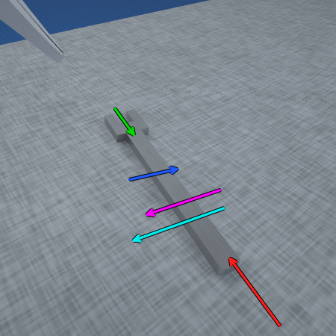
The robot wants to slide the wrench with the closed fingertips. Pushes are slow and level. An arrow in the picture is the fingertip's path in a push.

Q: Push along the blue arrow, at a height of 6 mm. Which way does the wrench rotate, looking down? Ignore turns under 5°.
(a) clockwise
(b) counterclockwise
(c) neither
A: b
